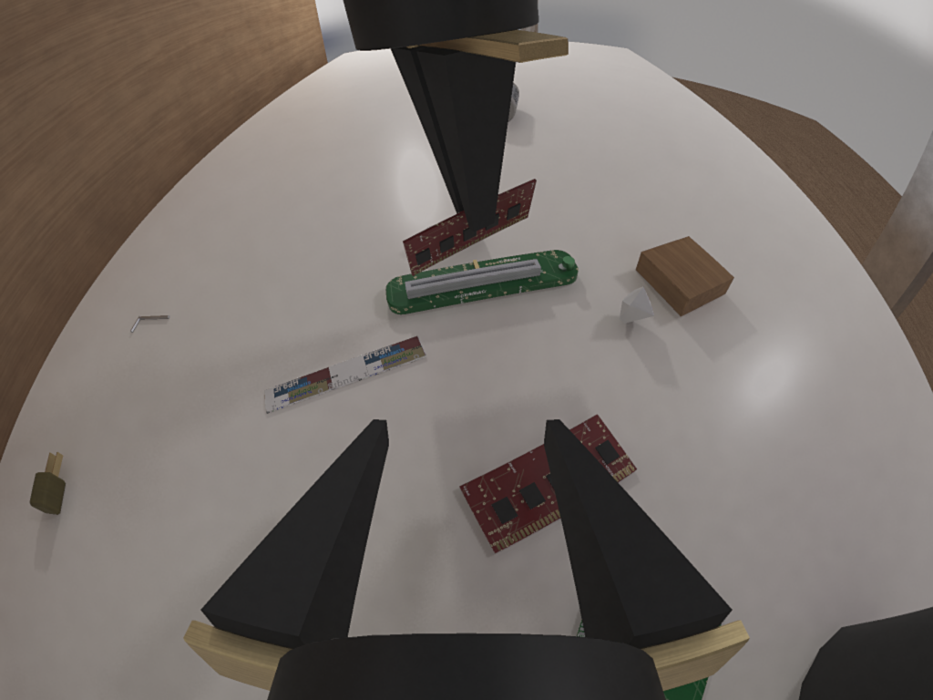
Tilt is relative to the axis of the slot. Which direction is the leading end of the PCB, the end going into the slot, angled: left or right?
left

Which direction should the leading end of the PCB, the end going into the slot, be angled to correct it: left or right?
right

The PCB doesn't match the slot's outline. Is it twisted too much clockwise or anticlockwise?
anticlockwise

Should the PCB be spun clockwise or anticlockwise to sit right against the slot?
clockwise

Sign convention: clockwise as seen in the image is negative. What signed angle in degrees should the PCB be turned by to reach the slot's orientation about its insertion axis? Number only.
-19

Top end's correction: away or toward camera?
away

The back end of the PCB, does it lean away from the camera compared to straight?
No

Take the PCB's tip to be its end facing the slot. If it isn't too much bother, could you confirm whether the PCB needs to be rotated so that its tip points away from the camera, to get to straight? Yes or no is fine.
No
